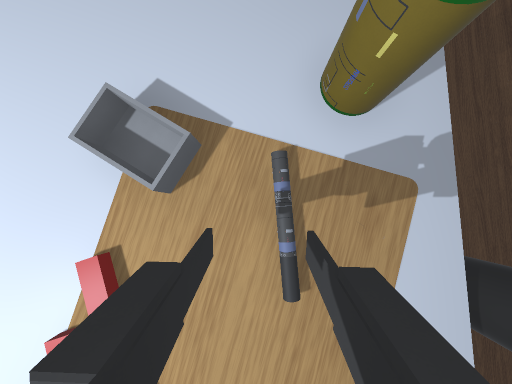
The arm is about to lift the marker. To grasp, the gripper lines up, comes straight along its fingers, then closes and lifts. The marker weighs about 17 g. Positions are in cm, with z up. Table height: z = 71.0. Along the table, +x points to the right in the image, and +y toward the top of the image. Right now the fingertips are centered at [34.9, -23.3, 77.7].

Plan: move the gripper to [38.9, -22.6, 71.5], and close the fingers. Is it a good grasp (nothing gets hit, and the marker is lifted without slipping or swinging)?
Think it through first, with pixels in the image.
Open fingertips: [268, 224] and [333, 226]
Their height above the table: 0.5 cm
Way in: clear.
The fingers overlap it by 1.4 cm from their tips.
Width at the pads: 1.6 cm
Once gripped, the pads press on it head-on.
Weight: about 17 g
Center of mass: [285, 223]
The pads can hold that.
Answer: Yes
